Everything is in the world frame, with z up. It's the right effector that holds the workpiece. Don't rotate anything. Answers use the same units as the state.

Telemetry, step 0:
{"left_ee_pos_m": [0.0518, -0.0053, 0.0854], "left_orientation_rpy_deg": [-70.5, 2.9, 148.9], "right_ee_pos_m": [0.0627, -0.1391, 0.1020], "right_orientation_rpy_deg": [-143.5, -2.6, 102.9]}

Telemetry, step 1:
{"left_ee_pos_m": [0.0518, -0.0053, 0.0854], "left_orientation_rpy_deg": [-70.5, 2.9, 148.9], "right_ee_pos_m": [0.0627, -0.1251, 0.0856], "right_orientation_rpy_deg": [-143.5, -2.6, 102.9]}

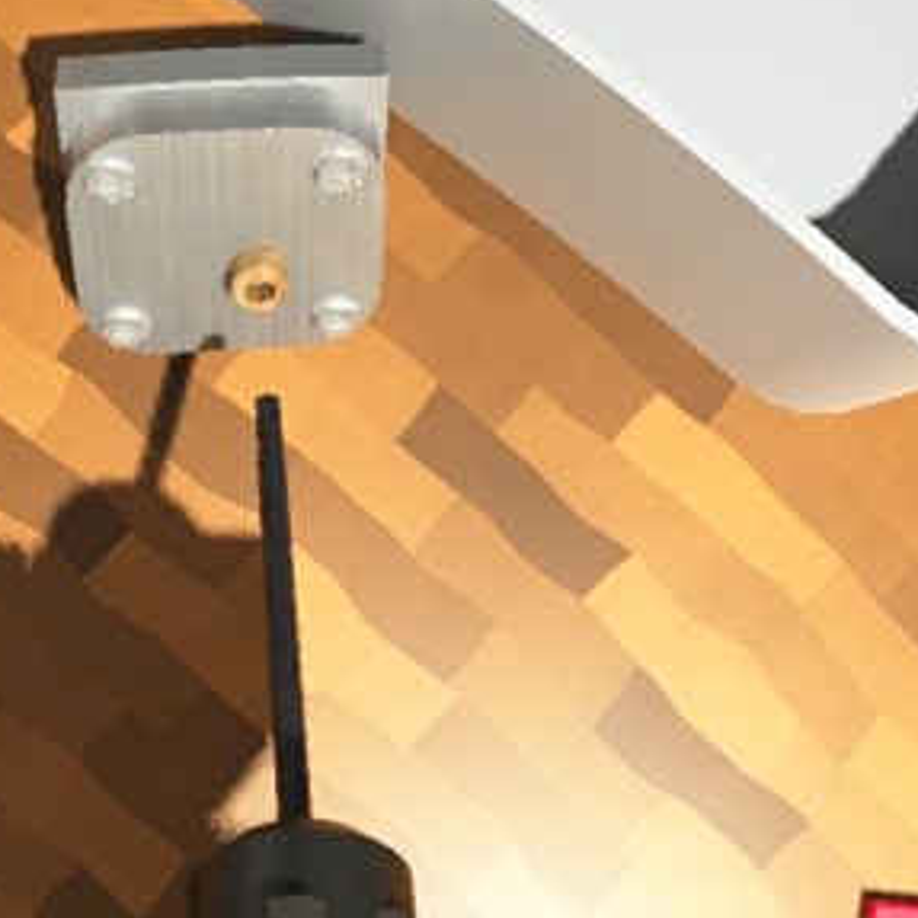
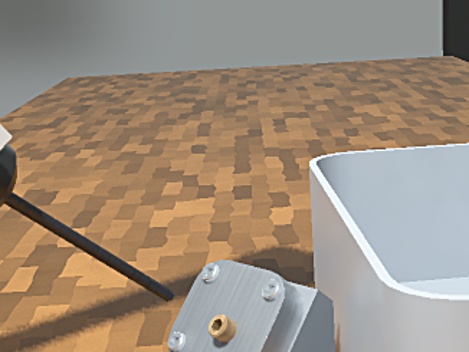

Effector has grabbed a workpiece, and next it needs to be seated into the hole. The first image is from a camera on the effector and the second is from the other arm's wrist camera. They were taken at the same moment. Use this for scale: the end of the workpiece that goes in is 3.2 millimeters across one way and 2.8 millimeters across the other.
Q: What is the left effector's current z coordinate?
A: 0.0854
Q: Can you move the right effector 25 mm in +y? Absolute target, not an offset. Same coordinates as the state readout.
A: [0.0627, -0.1001, 0.0856]
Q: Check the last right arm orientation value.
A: [-143.5, -2.6, 102.9]
